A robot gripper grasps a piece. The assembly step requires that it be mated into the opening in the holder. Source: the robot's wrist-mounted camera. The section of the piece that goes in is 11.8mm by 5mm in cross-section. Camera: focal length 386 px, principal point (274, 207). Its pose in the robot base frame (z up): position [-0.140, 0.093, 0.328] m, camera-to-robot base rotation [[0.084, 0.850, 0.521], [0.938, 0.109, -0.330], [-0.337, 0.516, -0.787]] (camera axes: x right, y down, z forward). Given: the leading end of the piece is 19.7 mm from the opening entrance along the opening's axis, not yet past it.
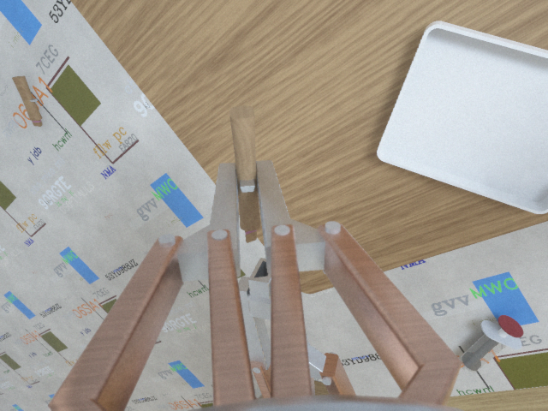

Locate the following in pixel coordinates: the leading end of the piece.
(251, 236)
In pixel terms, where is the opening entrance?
(264, 269)
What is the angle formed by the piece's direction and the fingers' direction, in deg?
90°
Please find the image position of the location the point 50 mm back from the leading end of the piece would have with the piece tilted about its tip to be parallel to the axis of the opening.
(238, 131)
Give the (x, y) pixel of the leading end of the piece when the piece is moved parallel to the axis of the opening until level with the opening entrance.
(255, 269)
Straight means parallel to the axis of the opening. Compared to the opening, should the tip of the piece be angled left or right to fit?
Right.
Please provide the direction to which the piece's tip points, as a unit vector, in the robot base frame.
[1.00, -0.06, 0.01]
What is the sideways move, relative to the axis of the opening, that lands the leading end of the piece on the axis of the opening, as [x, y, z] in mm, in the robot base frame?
[0.1, 4.2, -1.2]
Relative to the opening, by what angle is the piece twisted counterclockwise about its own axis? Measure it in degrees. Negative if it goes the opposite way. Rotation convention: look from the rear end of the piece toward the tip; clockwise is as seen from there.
23
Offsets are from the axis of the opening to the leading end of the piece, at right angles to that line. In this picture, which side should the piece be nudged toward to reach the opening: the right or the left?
It should be nudged toward the right.
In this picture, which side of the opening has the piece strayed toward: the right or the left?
It has strayed toward the left.
